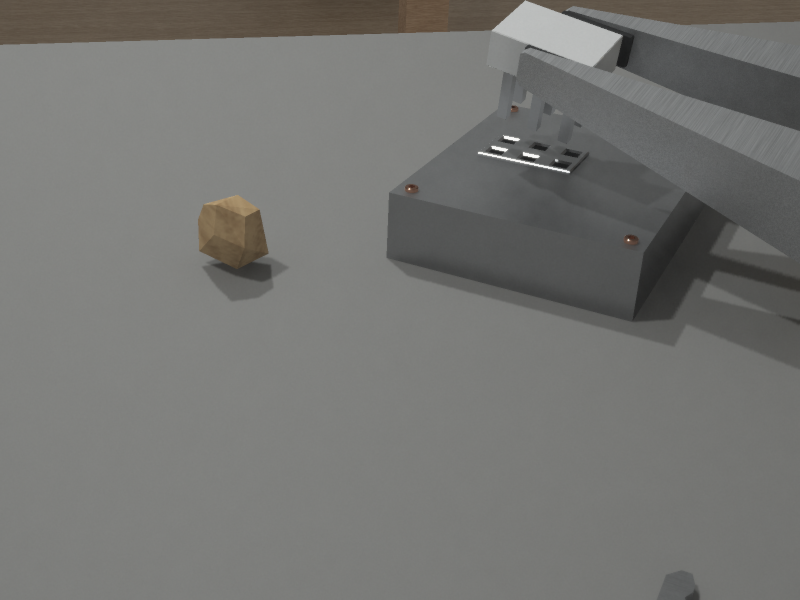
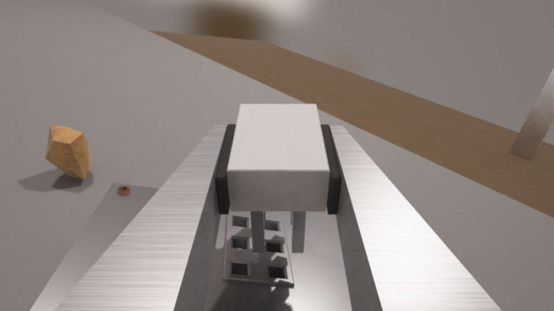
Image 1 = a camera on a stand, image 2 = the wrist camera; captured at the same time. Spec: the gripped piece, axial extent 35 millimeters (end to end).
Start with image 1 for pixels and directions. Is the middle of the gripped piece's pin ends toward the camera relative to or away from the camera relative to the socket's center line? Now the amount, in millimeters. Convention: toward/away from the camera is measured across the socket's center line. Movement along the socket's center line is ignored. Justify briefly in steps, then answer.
Image 1: lower end at (541, 119), socket at (534, 151)
Image 2: lower end at (278, 221), socket at (257, 244)
Let g be the gap along the axis, d the offset away from image 1's camera, and s the offset to the right in image 1
s ≈ 1.2 mm
In image 1 it looks 11.5 mm out along the axis: 0.93 g + 0.36 d = 11.5
In image 2 it looks 5.0 mm across the axis (right is positive): 0.88 d + 0.48 s = 5.0
Solving: g = 10.4 mm, d = 5.0 mm
Answer: Away, 5.0 mm

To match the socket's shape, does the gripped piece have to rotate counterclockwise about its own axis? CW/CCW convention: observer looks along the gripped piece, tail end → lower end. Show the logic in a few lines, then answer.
Across its lower end, its midline runs from (506, 105) to (576, 133)
Matched to the socket, that would run from (505, 107) to (577, 131)
So it's rolled about 4° clockwise
Answer: Yes

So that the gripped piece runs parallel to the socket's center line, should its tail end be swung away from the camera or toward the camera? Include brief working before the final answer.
If it were straight, the gripped piece would be seen about 71° from end-on
It's seen about 56° from end-on
Its tail end leans 71 - 56 = 15° toward the camera, so its lower end points away from the camera
Answer: Away

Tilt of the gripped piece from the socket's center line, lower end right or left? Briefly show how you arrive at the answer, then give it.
Lower end at (541, 119)
30 mm back along its center line: (555, 46)
If it were straight, that would be at (550, 36)
The difference has a component of 6.1 px right
At about 2.96 px/mm, that's 6.1 / 2.96 = 2.1 mm
Its tail end leans asin(2.1 / 30) = 4° that way, so its lower end points left
Answer: Left

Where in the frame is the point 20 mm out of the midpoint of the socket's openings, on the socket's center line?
(539, 97)

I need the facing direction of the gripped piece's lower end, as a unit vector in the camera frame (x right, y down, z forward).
[-0.07, 0.71, 0.70]

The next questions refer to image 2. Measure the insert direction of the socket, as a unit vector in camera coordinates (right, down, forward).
[-0.21, 0.89, 0.40]

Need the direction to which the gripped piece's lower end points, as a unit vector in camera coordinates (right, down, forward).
[0.00, 0.83, 0.56]

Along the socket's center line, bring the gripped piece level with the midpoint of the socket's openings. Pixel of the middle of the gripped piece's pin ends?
(271, 245)

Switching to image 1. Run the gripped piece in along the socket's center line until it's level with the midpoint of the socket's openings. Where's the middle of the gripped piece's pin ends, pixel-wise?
(538, 147)

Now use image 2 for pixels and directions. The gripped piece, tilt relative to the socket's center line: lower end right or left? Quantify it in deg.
Right, 11°
